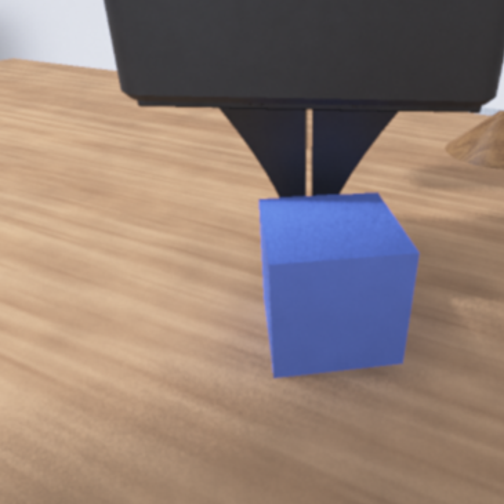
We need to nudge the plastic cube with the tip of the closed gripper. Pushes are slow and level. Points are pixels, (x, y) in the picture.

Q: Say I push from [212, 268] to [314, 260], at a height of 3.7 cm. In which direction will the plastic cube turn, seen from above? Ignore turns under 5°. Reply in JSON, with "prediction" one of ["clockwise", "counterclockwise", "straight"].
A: {"prediction": "counterclockwise"}

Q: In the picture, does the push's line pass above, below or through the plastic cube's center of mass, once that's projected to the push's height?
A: Below it

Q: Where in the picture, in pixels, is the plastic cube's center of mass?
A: [329, 279]

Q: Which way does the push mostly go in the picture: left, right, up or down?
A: right
